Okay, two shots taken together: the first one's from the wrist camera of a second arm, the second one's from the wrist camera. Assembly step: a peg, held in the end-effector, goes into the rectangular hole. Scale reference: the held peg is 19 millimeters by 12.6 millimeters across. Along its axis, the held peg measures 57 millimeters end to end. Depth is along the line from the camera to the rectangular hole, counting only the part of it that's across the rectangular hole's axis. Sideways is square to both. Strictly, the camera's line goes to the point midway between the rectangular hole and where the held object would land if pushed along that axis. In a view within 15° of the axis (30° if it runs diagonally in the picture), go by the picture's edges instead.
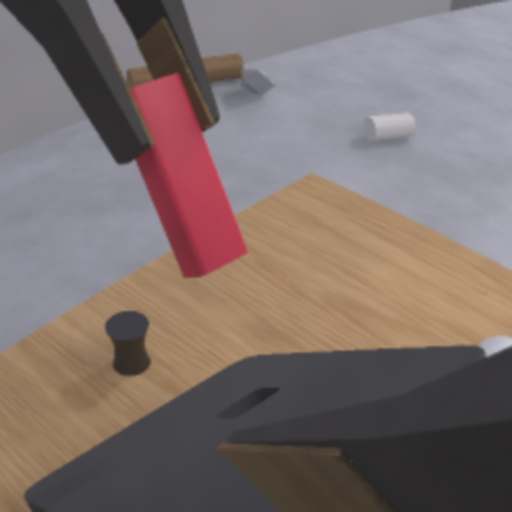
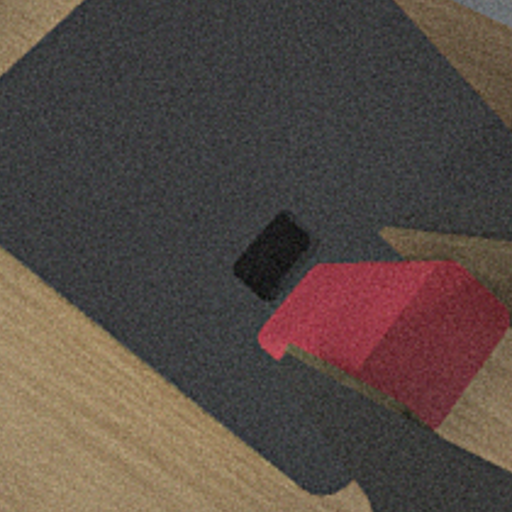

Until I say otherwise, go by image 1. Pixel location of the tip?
(216, 264)

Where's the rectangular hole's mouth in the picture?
(247, 402)

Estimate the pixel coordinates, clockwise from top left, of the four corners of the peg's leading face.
(180, 278), (228, 253), (251, 251), (202, 277)

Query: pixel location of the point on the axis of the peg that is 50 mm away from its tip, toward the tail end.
(153, 108)

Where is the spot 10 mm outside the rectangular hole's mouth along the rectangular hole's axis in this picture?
(234, 373)

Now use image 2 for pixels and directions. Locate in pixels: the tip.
(312, 319)

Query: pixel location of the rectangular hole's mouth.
(277, 255)

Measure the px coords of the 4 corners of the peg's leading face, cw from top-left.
(320, 258), (369, 301), (304, 383), (252, 339)

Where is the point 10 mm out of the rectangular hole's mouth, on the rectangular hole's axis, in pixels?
(290, 258)

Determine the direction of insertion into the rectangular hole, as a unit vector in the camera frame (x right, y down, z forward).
[-0.44, 0.02, 0.90]

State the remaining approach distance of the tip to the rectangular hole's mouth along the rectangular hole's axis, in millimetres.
41.1 mm

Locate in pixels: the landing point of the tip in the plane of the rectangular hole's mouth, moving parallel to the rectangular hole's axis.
(252, 295)

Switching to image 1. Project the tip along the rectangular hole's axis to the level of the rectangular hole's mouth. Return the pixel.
(269, 386)

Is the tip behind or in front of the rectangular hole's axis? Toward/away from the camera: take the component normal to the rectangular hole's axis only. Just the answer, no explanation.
Behind

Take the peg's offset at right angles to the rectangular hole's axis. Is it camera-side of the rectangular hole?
No.

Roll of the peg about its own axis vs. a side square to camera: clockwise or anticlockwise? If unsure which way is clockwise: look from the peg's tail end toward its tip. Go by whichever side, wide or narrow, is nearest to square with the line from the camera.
Anticlockwise

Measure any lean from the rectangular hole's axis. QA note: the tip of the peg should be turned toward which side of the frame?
Right

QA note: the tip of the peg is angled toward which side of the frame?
Left

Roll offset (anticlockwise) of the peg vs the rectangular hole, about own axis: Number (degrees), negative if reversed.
0.0

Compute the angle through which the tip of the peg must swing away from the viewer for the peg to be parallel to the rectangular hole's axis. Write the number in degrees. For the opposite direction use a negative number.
-6.0

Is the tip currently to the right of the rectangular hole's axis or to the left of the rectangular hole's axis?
Right

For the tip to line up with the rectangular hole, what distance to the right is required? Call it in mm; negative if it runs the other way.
-8.1

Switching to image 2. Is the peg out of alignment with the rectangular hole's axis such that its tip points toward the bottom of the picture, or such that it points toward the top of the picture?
Down

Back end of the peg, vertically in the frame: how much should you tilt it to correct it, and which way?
3.5°, down
